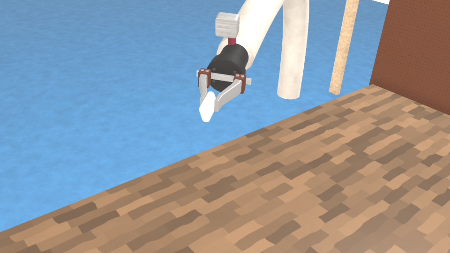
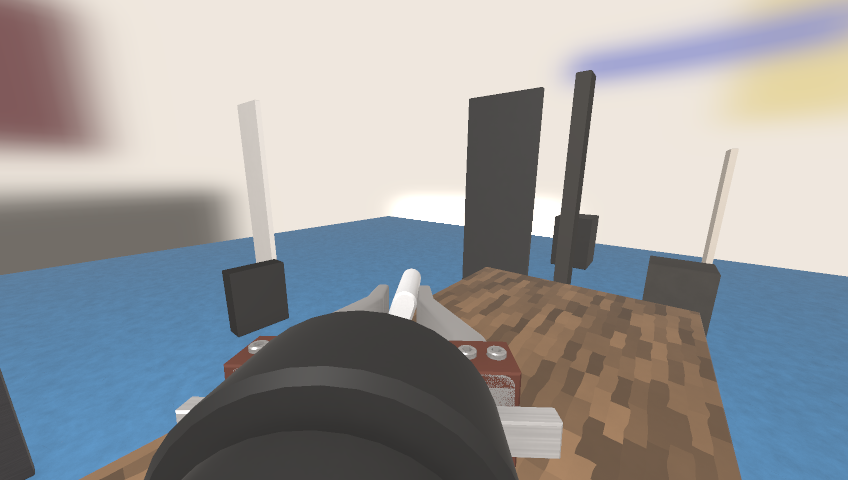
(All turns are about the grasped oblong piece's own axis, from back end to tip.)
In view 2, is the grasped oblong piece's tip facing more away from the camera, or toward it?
away
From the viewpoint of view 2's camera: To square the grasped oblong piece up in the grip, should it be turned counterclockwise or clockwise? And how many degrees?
18.1° counterclockwise
